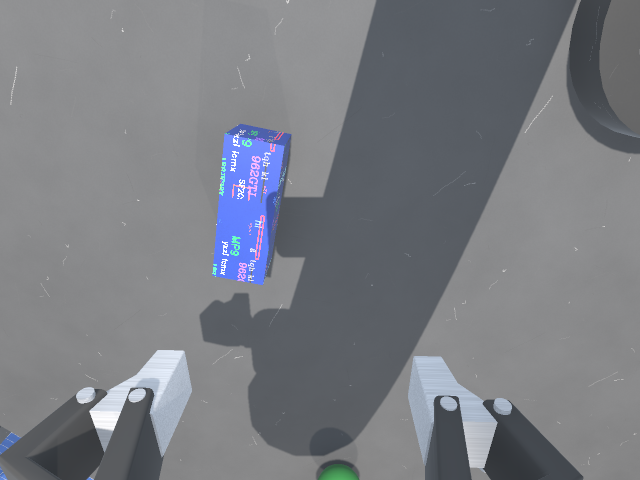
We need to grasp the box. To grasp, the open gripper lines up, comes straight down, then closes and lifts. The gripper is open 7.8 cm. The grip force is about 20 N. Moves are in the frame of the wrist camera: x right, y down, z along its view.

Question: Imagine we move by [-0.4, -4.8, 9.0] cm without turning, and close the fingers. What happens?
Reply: A finger hits the box on the way in.

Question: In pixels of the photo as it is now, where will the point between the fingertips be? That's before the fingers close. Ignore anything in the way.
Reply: [300, 239]

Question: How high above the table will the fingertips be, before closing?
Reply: 1.8 cm

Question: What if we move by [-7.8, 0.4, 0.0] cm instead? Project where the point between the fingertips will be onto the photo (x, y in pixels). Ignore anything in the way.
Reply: [75, 386]

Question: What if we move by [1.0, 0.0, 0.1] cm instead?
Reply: [325, 373]

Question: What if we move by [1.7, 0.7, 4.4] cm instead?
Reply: [340, 355]

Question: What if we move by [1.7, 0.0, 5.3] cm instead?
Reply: [338, 335]

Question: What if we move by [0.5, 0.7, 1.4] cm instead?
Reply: [312, 379]

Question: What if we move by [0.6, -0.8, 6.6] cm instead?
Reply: [316, 313]

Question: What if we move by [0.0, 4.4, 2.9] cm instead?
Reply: [302, 452]

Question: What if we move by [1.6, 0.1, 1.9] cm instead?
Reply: [340, 360]
